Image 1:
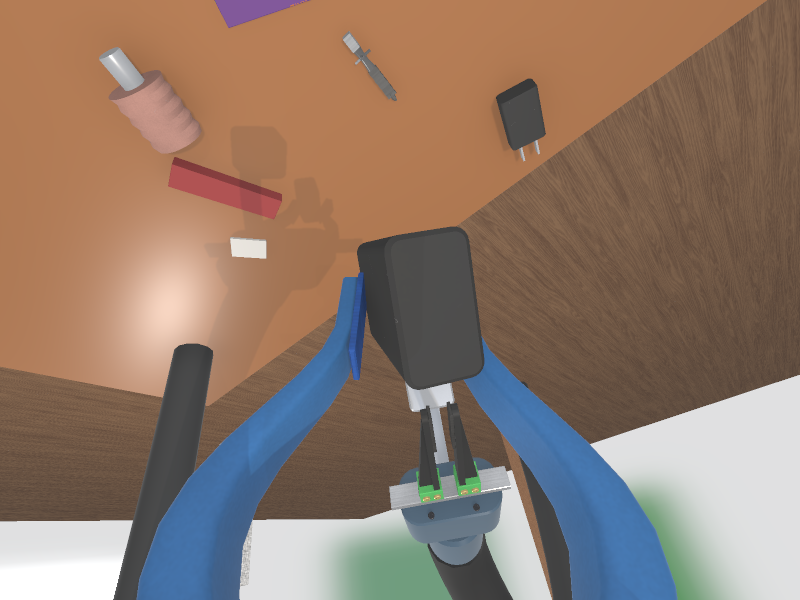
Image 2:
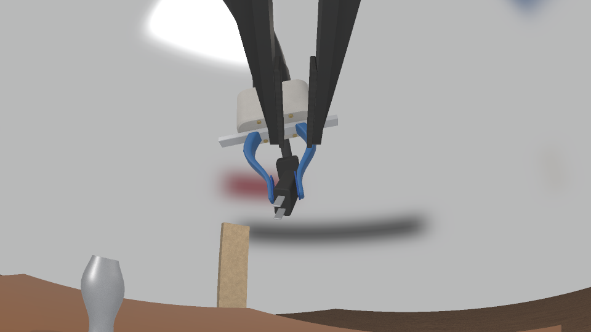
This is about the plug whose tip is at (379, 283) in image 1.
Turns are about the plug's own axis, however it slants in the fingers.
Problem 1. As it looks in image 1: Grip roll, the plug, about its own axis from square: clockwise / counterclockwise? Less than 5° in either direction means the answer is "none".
counterclockwise

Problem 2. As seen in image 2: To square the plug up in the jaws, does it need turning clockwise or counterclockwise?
counterclockwise

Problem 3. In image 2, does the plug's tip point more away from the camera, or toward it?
toward

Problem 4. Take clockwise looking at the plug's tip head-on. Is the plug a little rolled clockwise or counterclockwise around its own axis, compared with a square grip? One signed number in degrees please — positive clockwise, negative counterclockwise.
+9
